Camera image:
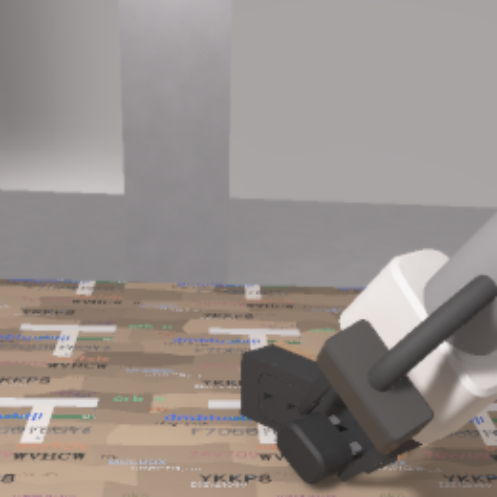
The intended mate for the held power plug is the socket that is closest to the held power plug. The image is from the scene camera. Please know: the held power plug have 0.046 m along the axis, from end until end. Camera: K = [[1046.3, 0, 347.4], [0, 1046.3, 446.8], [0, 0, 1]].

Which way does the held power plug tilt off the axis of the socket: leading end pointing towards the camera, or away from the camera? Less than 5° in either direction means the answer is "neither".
neither

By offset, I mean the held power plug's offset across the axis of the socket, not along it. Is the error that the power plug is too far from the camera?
No

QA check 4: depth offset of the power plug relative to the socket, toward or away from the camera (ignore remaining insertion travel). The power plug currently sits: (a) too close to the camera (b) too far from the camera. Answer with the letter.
a

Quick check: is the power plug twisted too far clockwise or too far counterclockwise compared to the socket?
clockwise

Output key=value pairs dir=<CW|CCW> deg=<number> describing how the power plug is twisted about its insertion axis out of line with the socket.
dir=CW deg=31

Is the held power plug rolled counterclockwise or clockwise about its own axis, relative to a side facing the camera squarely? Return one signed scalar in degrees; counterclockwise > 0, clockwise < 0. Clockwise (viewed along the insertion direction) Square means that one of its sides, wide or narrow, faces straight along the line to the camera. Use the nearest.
23

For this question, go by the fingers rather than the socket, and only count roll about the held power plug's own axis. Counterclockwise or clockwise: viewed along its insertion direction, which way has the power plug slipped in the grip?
It has slipped counterclockwise in the grip.

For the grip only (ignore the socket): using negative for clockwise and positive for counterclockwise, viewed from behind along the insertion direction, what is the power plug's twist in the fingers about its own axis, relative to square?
9°
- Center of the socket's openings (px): (330, 425)
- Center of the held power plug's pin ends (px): (347, 433)
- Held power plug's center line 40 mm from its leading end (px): (304, 451)
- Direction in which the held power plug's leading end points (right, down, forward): [0.64, -0.28, 0.72]
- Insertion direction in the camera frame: [0.67, -0.28, 0.69]
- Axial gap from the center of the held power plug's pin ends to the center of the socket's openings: 2.1 mm
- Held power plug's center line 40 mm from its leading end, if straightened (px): (302, 451)
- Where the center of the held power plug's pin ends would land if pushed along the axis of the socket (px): (349, 432)
